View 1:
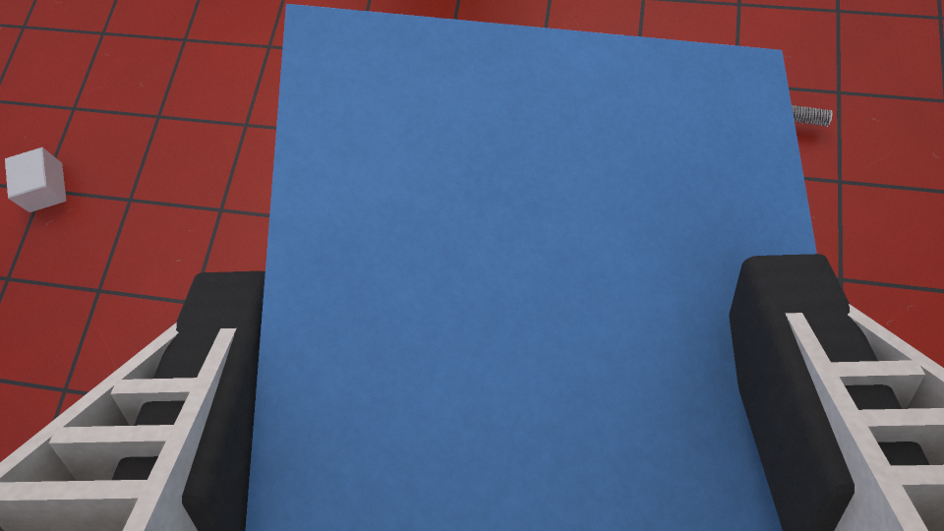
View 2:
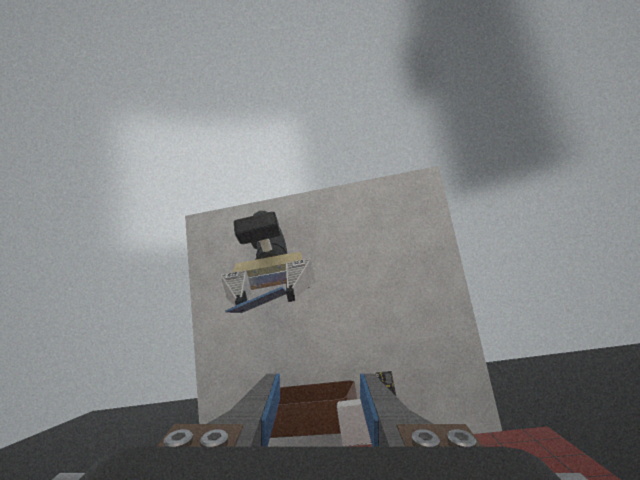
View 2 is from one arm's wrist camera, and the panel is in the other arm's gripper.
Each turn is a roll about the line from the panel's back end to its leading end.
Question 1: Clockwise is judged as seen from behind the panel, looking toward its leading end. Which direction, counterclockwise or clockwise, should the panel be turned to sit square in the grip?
counterclockwise

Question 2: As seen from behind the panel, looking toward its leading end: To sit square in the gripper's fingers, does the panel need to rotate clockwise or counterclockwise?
counterclockwise

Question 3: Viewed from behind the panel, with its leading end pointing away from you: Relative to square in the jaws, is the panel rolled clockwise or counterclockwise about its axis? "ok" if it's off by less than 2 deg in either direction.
clockwise

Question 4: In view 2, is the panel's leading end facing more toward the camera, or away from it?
toward

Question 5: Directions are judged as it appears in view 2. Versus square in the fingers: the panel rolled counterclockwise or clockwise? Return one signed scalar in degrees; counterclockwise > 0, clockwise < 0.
12.5
